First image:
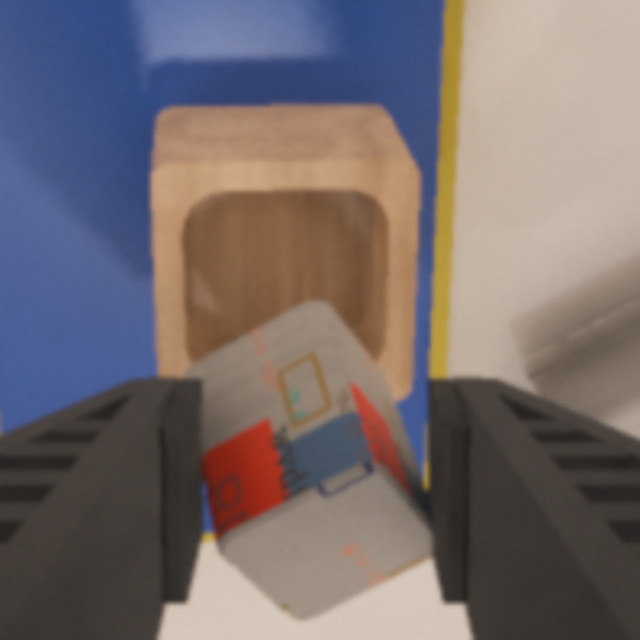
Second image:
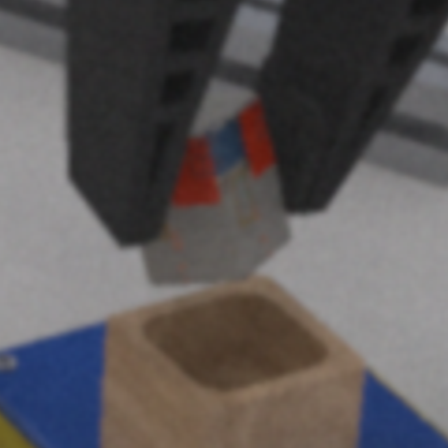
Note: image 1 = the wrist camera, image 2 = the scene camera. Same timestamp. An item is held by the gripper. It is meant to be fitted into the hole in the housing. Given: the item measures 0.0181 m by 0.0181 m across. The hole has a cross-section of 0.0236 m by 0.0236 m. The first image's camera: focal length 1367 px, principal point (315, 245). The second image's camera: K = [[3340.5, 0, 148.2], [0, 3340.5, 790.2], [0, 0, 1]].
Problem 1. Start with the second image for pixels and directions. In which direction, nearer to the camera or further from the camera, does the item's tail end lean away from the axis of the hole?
Further
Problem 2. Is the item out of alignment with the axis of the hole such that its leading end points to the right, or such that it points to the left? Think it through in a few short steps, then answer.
Leading end at (221, 262)
10 mm back along its center line: (205, 200)
If it were straight, that would be at (225, 204)
The difference has a component of 20.0 px to the left
At about 6.61 px/mm, that's 20.0 / 6.61 = 3.0 mm
Its tail end leans asin(3.0 / 10) = 17° that way, so its leading end points to the right
=> Right
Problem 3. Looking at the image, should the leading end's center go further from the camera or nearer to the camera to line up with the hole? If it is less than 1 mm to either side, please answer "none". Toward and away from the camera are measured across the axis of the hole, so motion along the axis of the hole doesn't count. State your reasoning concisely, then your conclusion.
The second image: leading end at (221, 262), hole at (235, 340)
The first image: leading end at (286, 377), hole at (286, 287)
Let g be the gap along the axis, d the offset away from the second image's camera, and s the offset to the right in the second image
s ≈ -3.0 mm
In the second image it looks 11.7 mm out along the axis: 0.85 g + 0.53 d = 11.7
In the first image it looks -1.8 mm across the axis (right is positive): -0.7 d - 0.72 s = -1.8
Solving: g = 10.2 mm, d = 5.7 mm
=> Nearer
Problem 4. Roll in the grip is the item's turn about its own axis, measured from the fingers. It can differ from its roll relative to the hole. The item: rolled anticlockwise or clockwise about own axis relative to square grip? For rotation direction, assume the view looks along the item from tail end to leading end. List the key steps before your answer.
Across its leading end, its midline runs from (173, 265) to (269, 259)
Square in the fingers, that would run from (191, 255) to (252, 269)
So it's rolled about 28° anticlockwise
=> Anticlockwise
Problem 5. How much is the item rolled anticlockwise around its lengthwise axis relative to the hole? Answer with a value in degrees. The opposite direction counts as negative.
32
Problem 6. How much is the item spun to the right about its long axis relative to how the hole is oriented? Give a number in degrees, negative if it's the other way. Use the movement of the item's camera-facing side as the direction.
32
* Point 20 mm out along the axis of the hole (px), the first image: (300, 362)
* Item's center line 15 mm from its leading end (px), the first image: (315, 482)
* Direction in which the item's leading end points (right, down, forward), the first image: [-0.22, -0.64, 0.74]
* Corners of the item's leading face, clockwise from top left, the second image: (148, 287), (198, 244), (293, 237), (245, 281)
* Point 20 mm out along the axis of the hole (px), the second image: (243, 227)
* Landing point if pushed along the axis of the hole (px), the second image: (217, 320)
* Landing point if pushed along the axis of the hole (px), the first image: (280, 338)
